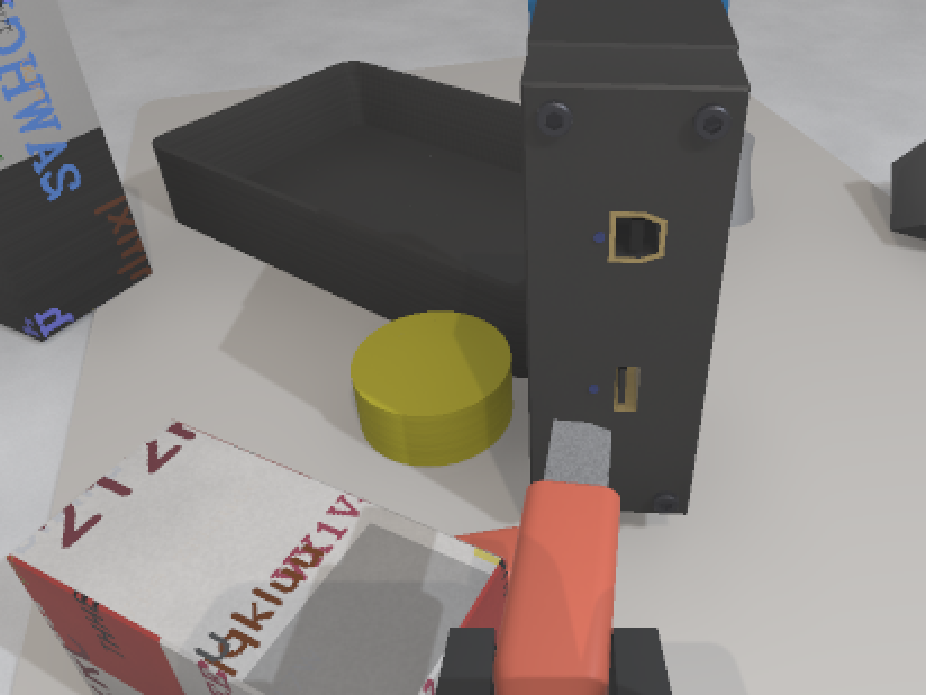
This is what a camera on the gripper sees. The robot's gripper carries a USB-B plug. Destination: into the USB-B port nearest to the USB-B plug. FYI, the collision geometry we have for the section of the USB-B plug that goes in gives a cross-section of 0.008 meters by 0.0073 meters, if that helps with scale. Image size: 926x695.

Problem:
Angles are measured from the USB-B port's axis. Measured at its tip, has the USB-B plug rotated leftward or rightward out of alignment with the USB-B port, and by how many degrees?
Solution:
Rightward, 4°
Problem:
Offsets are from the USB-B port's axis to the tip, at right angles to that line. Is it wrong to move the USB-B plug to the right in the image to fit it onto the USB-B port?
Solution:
No
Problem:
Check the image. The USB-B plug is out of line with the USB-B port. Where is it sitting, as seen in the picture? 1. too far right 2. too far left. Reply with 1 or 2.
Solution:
2
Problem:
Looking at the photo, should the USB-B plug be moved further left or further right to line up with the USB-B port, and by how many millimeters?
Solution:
Further right, 8.4 mm
